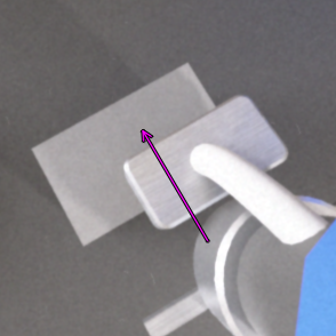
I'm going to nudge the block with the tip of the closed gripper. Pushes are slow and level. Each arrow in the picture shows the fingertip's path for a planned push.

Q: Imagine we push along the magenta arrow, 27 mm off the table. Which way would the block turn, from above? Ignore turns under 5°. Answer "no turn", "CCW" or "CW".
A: CCW
